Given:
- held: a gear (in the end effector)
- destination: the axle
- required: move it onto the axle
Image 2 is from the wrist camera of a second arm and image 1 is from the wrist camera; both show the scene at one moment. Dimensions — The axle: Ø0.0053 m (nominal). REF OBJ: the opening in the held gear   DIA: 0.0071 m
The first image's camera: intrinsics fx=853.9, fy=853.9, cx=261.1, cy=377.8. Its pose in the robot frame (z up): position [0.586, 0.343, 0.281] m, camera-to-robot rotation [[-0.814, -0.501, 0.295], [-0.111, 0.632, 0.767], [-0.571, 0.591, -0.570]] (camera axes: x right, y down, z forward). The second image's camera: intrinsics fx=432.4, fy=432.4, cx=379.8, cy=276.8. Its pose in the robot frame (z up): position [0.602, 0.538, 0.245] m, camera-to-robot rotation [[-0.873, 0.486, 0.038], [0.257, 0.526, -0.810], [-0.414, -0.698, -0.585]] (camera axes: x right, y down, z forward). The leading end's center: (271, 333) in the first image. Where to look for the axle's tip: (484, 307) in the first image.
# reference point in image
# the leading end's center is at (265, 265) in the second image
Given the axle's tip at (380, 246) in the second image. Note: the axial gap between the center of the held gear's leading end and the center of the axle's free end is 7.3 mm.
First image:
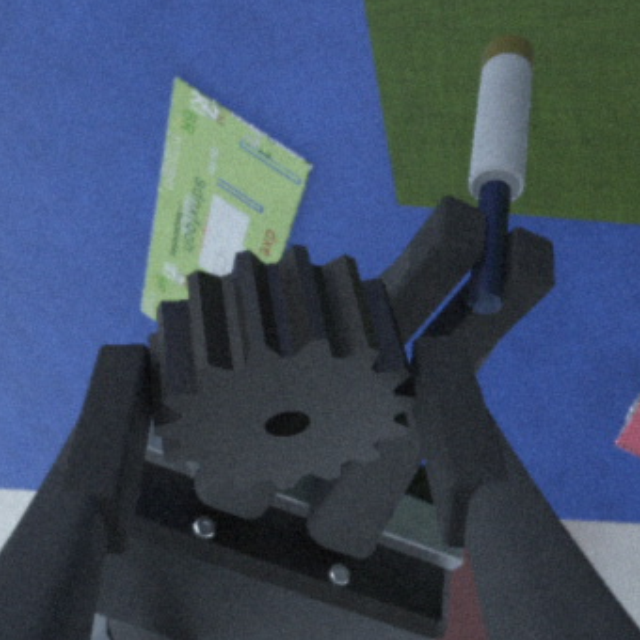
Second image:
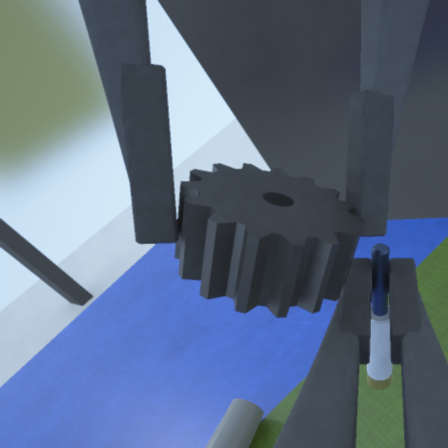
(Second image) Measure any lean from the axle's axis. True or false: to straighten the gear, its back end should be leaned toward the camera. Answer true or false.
true

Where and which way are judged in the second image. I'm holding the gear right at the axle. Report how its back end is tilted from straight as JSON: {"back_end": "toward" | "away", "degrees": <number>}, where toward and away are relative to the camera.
{"back_end": "away", "degrees": 8}

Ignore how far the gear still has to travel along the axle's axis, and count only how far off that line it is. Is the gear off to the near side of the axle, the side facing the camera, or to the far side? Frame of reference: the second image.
near

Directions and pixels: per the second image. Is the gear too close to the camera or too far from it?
Too close

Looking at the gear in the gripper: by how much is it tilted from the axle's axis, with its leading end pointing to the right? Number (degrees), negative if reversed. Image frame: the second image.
-18

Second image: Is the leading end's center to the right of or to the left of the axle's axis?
left
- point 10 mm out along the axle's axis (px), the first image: (479, 359)
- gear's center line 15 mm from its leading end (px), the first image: (285, 409)
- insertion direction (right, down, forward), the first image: [0.21, -0.82, 0.53]
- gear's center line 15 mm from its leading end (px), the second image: (276, 210)
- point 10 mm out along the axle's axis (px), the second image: (380, 217)
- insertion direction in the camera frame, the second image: [-0.01, 0.75, 0.66]
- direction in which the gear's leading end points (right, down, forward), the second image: [-0.30, 0.82, 0.49]
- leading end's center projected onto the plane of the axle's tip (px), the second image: (270, 287)
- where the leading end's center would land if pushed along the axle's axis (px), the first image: (280, 299)
